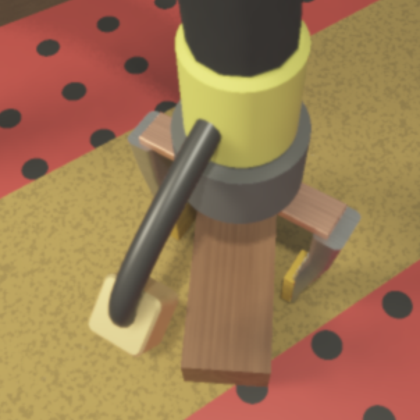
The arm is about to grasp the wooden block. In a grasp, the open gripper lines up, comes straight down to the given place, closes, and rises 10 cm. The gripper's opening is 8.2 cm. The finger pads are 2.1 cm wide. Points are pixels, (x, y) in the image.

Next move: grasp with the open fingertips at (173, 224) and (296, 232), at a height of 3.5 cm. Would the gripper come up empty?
Yes.
